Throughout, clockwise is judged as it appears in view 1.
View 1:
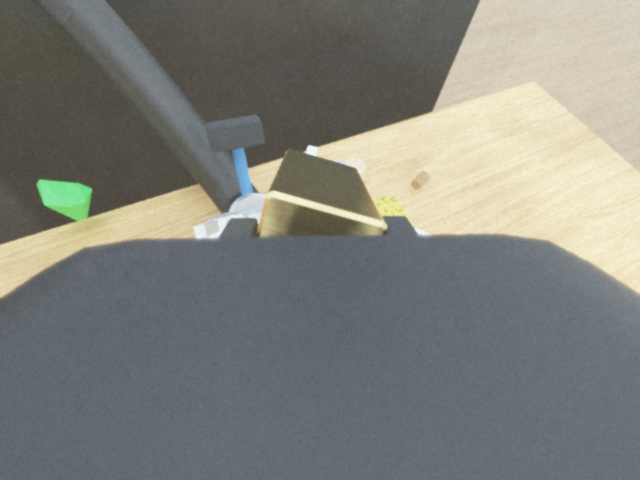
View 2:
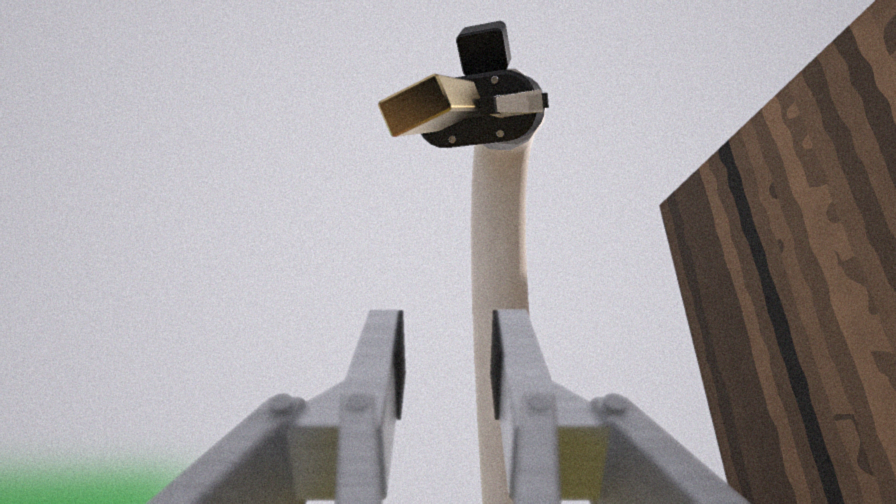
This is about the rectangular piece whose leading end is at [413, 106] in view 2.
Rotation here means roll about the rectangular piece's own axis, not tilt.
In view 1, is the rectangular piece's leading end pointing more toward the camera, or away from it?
away
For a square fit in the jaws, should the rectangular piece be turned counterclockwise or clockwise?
counterclockwise
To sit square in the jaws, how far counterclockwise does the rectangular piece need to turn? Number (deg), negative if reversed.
16.9
